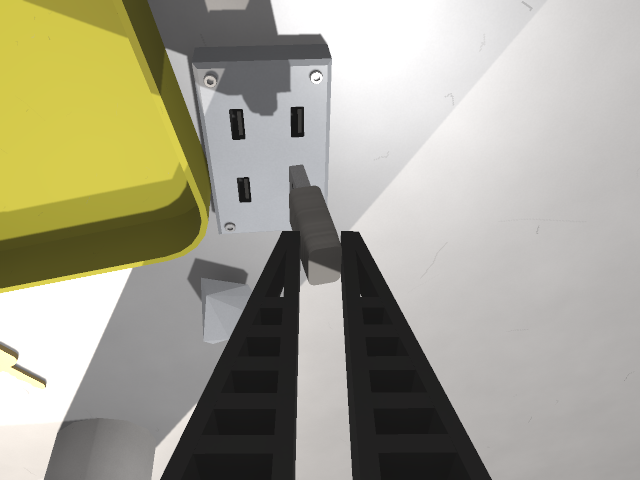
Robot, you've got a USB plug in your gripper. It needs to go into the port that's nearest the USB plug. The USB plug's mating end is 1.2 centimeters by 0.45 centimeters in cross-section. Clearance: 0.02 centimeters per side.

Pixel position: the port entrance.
(297, 122)
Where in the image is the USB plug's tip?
(296, 180)
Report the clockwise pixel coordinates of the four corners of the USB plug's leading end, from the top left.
(288, 165), (303, 163), (303, 194), (289, 196)
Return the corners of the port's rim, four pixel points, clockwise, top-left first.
(290, 106), (304, 106), (304, 137), (291, 137)
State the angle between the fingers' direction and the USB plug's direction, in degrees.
14.2
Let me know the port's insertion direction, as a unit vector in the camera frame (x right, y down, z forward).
[-0.11, -0.66, 0.74]
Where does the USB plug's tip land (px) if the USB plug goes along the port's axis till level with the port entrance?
(288, 122)
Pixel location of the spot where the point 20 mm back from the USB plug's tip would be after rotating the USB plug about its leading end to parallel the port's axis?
(301, 221)
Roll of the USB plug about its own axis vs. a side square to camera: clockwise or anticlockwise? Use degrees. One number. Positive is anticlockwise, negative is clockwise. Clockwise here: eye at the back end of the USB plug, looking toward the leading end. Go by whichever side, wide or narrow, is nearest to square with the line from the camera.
-14.1
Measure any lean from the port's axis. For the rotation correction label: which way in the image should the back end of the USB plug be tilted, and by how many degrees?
Left, 7.3°
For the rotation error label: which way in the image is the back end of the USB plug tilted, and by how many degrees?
Right, 7.3°
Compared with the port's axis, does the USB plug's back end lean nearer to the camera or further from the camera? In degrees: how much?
3.9 deg further
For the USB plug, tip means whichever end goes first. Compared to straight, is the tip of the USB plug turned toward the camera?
Yes
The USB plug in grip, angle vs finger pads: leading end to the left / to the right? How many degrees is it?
13.1 deg left
